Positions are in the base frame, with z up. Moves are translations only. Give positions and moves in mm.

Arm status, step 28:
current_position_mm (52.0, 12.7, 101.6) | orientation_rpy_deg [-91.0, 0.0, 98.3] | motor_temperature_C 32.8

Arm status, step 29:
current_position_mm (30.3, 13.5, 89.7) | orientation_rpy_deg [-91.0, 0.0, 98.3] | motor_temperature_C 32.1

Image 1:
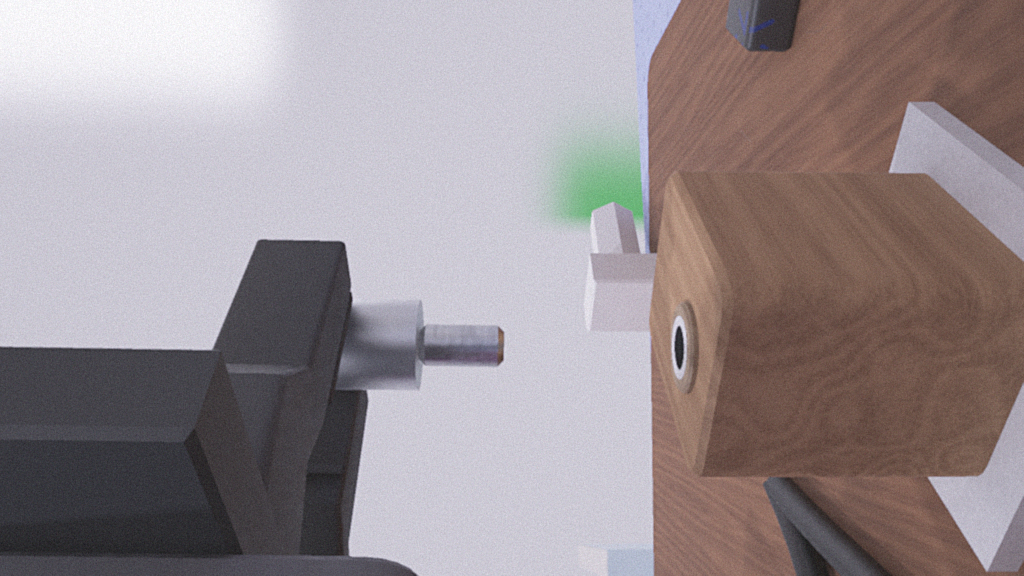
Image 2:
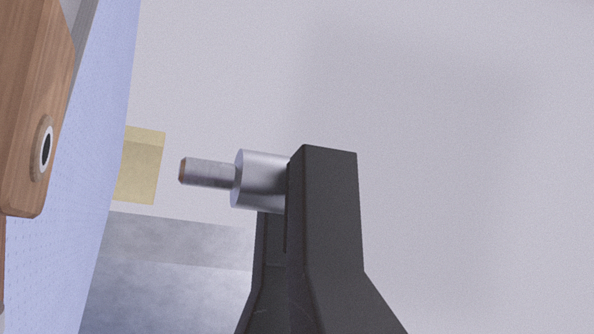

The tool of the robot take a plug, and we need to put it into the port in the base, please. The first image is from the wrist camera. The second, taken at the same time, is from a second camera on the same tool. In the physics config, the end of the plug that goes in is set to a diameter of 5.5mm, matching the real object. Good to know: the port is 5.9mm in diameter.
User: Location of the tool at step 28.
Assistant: (52.0, 12.7, 101.6)
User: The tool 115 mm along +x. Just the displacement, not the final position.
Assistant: (115.0, 0.0, 0.0)
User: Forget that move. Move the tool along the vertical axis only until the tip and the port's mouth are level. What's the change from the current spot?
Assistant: (0.0, 0.0, -23.1)
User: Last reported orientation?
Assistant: [-91.0, 0.0, 98.3]
